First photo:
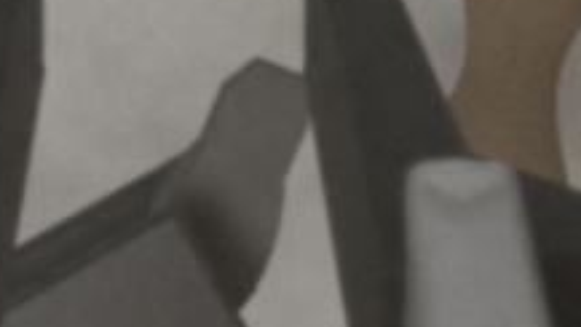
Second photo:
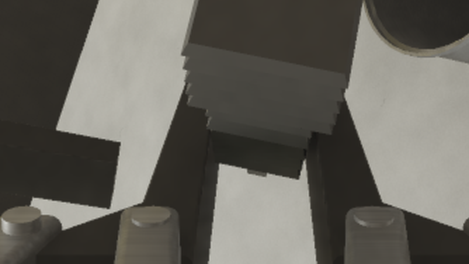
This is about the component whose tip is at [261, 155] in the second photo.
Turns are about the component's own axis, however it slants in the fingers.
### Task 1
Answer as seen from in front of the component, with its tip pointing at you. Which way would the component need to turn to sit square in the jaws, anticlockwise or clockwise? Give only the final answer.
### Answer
clockwise
